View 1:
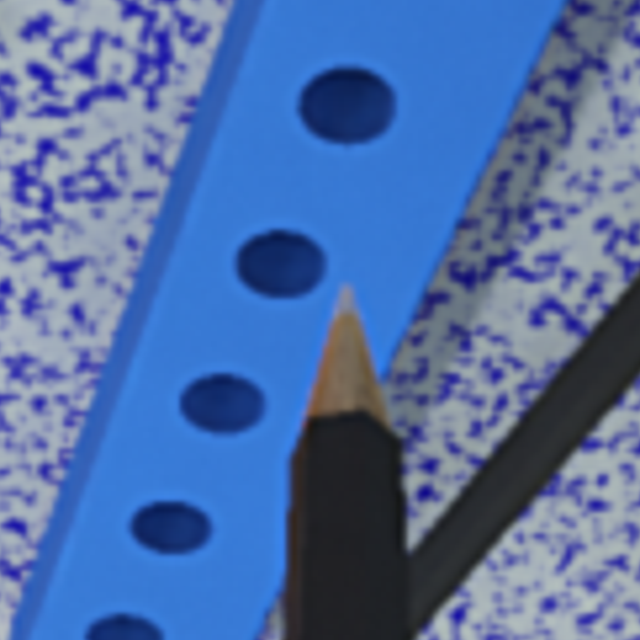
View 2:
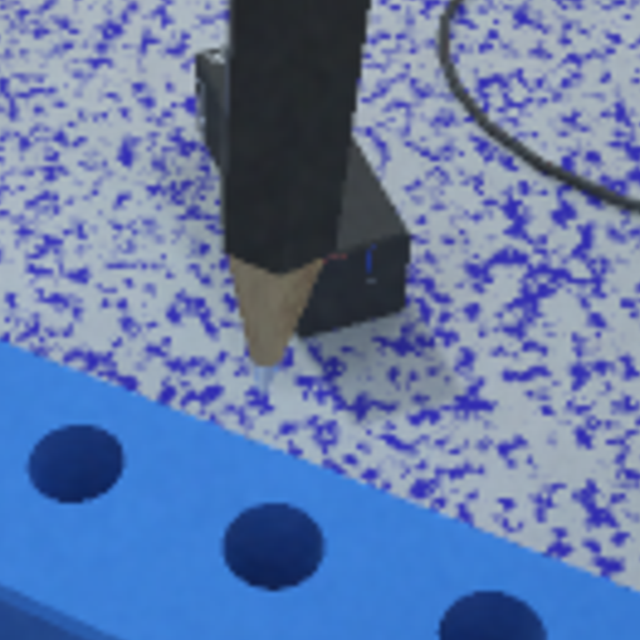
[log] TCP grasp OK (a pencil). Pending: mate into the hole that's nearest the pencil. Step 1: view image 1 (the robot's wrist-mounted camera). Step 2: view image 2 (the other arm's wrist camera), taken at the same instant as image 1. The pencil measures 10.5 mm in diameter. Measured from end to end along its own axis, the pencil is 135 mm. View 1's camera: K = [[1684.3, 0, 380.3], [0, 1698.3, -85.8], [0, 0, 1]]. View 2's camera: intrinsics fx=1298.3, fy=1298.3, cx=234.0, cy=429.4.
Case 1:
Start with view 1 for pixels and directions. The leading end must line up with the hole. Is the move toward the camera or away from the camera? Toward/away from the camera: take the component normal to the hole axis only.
toward

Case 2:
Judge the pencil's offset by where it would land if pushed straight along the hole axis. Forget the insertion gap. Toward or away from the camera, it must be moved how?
Toward the camera

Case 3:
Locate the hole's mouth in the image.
(347, 106)

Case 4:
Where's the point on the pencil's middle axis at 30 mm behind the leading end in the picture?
(346, 527)

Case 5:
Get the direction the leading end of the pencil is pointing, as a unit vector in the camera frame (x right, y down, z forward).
[-0.02, -0.48, 0.88]

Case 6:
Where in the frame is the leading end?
(346, 288)

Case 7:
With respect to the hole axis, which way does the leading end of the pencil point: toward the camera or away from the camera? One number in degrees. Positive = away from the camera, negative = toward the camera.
4

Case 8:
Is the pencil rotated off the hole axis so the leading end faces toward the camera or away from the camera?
away

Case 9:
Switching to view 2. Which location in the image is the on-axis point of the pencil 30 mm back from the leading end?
(284, 146)

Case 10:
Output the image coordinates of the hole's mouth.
(273, 545)

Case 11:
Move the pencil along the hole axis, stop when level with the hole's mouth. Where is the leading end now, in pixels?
(265, 545)

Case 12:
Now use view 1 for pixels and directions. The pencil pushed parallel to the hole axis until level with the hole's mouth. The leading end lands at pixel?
(348, 112)

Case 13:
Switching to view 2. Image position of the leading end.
(262, 390)
